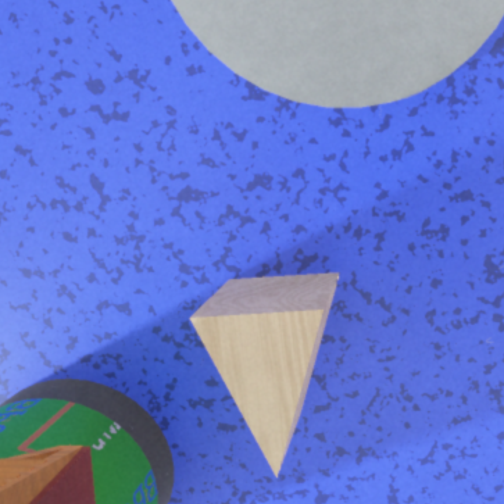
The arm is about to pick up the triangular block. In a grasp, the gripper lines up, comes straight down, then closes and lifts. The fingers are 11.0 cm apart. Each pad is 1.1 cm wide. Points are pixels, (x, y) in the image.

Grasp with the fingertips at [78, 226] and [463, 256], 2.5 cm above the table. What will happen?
The fingers miss it, and close on air.
